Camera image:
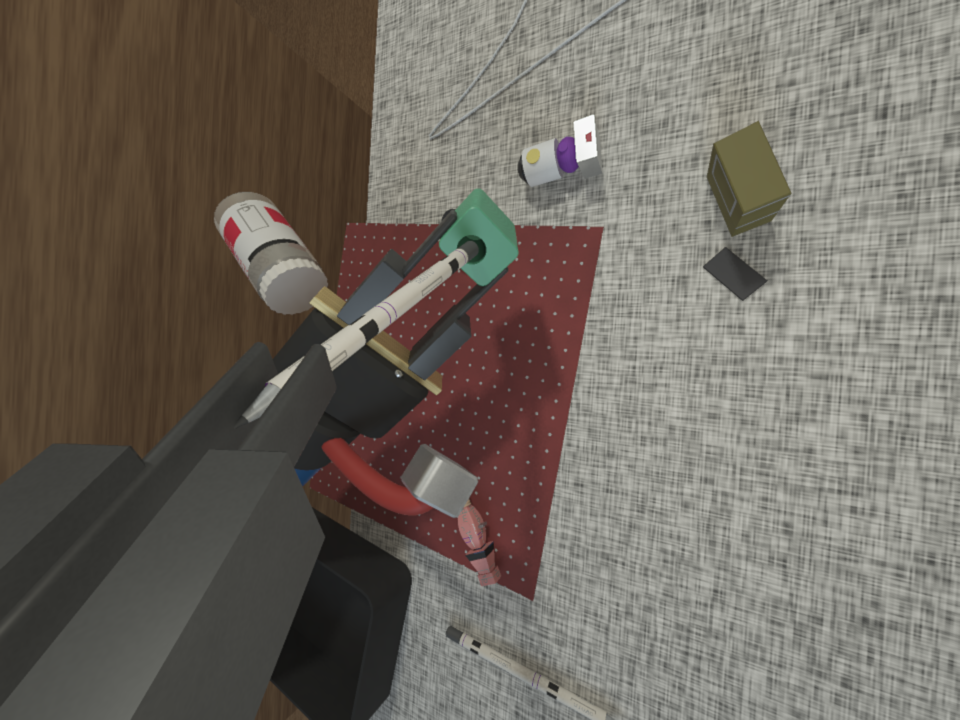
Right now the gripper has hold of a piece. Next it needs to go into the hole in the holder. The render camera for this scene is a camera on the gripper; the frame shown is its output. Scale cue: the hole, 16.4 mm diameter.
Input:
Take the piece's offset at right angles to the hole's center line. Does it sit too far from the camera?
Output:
No.
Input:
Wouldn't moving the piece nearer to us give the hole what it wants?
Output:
No
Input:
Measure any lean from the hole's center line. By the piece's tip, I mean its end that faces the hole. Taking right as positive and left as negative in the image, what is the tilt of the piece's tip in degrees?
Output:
21.3°
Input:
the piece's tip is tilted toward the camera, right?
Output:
yes
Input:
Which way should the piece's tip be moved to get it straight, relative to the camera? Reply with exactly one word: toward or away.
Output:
away
